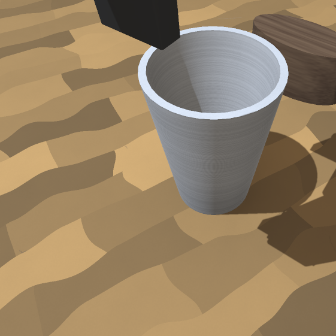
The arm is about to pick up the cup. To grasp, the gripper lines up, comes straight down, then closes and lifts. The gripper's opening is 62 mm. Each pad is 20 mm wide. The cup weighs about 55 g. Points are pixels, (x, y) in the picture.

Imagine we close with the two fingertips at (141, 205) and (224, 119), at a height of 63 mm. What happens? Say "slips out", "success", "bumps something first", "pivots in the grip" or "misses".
success
